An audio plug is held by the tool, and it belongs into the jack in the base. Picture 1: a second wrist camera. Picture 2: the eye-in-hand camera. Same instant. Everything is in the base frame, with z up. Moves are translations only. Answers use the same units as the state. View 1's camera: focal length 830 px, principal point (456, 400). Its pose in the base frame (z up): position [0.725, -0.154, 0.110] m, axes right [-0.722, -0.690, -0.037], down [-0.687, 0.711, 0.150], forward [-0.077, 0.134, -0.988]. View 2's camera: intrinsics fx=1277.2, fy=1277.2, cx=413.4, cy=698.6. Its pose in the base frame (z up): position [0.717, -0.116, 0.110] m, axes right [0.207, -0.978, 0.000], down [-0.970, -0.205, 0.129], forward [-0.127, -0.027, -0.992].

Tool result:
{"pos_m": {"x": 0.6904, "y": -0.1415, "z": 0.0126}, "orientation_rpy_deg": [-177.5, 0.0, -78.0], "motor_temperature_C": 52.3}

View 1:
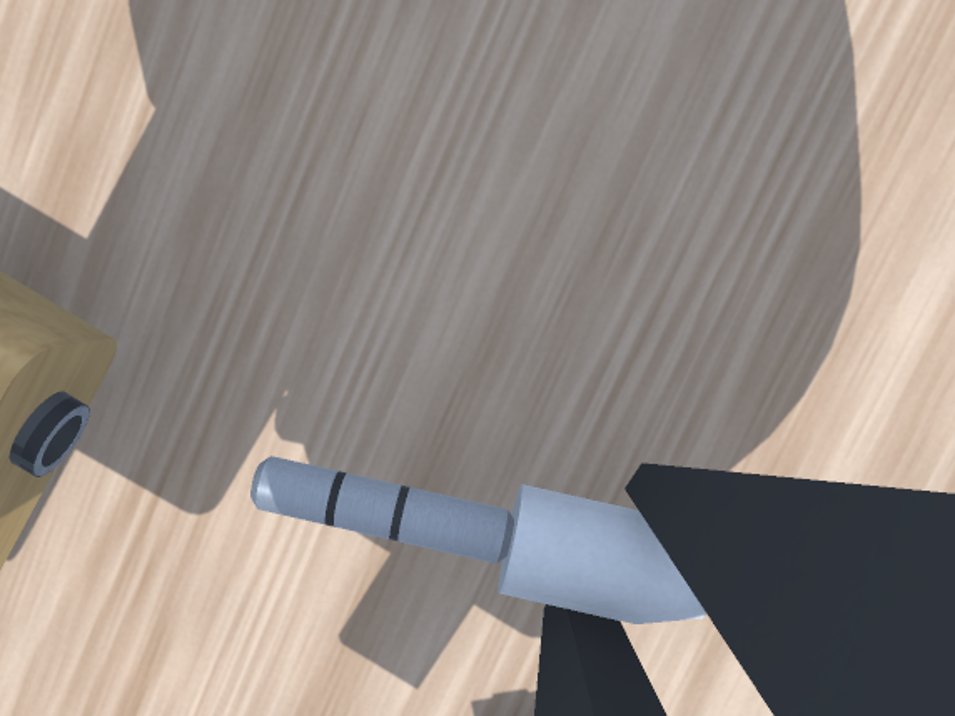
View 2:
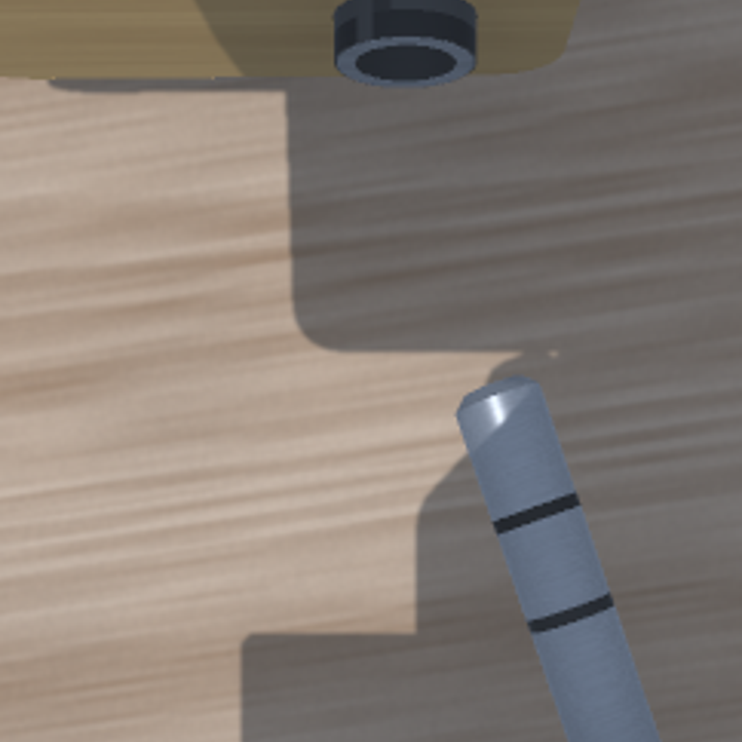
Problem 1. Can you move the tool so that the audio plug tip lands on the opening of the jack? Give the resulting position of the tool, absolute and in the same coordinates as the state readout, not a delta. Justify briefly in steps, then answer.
Now at {"x": 0.6904, "y": -0.1415, "z": 0.0126}
Move by {"x": 0.0185, "y": 0.0102, "z": 0.0042}
x: 0.6904 + 0.0185 = 0.7089
y: -0.1415 + 0.0102 = -0.1313
z: 0.0126 + 0.0042 = 0.0168
Answer: {"x": 0.7089, "y": -0.1313, "z": 0.0168}

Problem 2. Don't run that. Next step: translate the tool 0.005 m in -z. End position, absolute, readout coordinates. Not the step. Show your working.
Now at {"x": 0.6904, "y": -0.1415, "z": 0.0126}
Move by {"x": 0.0000, "y": 0.0000, "z": -0.0050}
x: 0.6904 + 0.0000 = 0.6904
y: -0.1415 + 0.0000 = -0.1415
z: 0.0126 - 0.0050 = 0.0076
Answer: {"x": 0.6904, "y": -0.1415, "z": 0.0076}
